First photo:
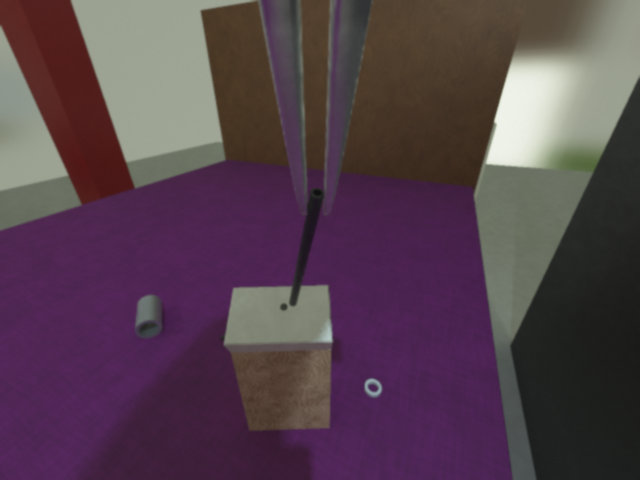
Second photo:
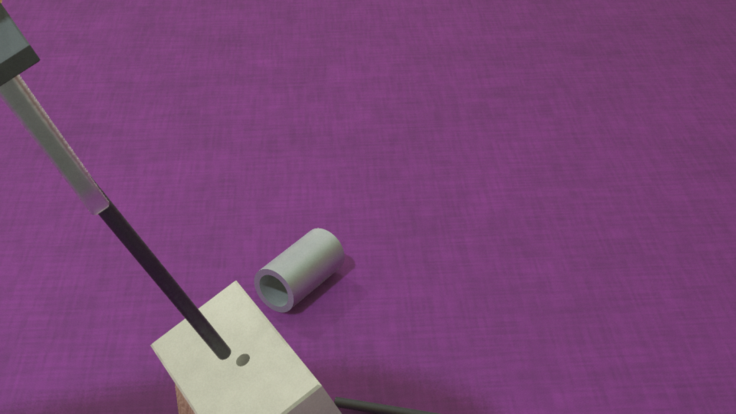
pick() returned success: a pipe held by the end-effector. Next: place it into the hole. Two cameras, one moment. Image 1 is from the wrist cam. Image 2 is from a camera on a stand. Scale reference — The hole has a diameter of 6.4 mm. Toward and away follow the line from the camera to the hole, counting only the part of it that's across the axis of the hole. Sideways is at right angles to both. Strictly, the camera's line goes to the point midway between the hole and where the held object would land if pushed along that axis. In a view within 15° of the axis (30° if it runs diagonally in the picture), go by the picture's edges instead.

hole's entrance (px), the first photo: [283, 306]
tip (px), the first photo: [292, 302]
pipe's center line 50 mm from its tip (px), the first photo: [300, 271]
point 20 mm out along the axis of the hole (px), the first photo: [281, 296]
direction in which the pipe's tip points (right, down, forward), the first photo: [-0.15, 0.59, 0.79]
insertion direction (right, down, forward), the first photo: [0.00, 0.61, 0.80]
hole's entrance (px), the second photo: [242, 359]
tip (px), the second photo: [224, 353]
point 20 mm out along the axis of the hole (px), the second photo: [221, 332]
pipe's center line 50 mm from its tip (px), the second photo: [171, 289]
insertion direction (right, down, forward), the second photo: [0.37, 0.65, 0.66]
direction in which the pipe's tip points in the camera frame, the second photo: [0.29, 0.57, 0.77]
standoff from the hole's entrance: 18.0 mm
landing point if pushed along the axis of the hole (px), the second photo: [243, 378]
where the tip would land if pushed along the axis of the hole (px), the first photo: [294, 311]

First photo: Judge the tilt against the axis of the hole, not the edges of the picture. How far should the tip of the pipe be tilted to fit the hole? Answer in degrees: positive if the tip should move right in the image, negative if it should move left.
+8°

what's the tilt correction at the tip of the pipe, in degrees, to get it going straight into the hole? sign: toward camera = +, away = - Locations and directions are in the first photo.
+3°

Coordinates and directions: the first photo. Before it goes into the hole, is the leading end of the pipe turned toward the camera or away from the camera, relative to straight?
away

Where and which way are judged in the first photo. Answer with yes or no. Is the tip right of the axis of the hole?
yes

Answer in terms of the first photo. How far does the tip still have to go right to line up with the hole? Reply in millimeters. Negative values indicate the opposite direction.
-7.6

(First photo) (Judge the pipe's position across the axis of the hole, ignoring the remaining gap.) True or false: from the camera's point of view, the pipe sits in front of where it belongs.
True

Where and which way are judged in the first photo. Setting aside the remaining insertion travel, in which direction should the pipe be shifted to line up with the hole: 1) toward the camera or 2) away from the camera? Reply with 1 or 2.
2
